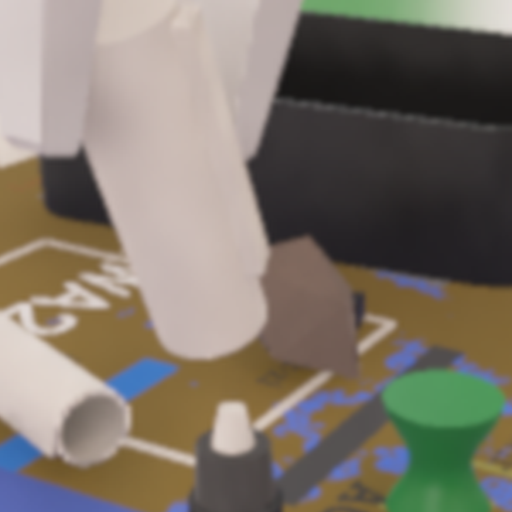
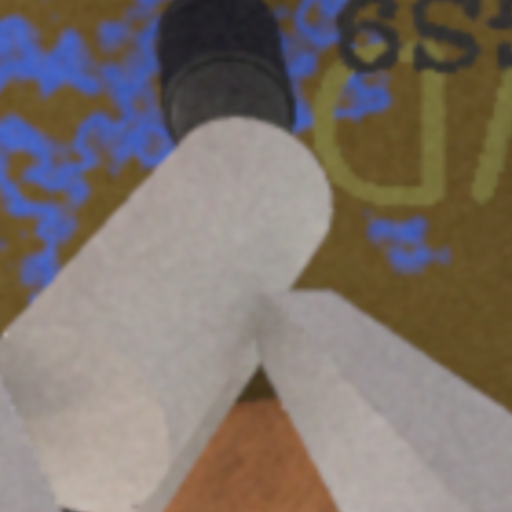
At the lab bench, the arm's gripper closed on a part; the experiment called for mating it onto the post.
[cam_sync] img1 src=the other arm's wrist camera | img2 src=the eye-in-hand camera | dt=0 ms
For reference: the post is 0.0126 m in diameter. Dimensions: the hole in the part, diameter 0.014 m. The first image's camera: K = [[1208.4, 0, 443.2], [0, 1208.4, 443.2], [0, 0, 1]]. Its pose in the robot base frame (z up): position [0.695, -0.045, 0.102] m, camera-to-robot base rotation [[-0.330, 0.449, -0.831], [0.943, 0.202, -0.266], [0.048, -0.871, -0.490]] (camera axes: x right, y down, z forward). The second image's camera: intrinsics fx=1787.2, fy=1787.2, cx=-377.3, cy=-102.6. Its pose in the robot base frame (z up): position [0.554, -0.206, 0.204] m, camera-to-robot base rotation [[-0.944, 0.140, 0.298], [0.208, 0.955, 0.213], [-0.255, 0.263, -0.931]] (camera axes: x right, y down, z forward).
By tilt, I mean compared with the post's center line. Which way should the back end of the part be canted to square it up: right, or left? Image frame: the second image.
It should be canted right.
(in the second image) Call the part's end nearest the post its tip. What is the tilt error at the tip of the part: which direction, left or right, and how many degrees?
Right, 20°
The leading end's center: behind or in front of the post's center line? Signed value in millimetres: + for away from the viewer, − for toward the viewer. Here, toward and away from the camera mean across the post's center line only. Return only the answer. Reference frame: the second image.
-3
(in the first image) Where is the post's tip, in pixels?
[231, 407]
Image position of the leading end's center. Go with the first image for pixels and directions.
[213, 321]
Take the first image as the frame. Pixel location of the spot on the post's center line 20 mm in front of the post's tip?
[226, 282]
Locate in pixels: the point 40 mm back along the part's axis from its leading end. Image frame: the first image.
[128, 74]
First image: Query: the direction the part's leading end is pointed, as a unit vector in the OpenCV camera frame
[0.12, 0.68, 0.73]
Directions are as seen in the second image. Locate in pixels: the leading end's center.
[249, 192]
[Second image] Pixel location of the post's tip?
[237, 165]
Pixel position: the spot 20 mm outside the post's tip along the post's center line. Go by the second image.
[251, 249]
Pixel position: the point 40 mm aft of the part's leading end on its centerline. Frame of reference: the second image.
[105, 372]
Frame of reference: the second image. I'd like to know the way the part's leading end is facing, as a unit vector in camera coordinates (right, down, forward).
[0.57, -0.24, 0.79]
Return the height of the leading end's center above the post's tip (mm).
13 mm
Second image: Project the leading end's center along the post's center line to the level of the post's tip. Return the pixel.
[240, 141]
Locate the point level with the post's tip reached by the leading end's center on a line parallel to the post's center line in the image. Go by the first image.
[217, 402]
